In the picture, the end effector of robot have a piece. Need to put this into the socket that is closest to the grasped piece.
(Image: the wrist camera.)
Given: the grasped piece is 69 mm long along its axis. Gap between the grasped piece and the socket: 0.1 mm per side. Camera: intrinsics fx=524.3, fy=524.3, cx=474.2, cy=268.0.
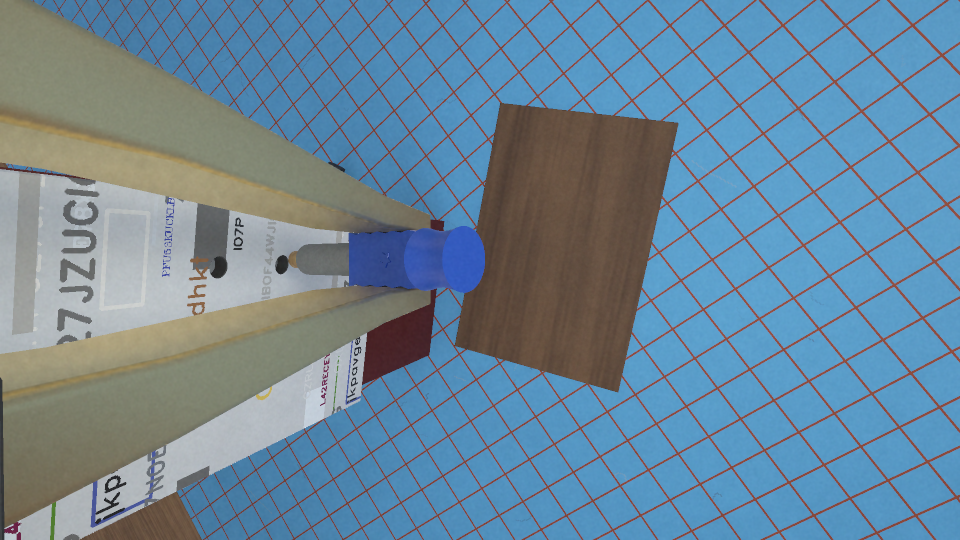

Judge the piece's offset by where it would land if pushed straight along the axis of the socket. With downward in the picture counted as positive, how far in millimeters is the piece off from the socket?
-2.3 mm
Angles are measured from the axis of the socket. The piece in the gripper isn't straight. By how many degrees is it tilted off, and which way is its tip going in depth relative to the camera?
19°, tip away from the camera
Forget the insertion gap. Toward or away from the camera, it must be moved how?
Toward the camera
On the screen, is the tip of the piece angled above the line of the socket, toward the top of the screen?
No
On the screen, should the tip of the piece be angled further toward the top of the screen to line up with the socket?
Yes
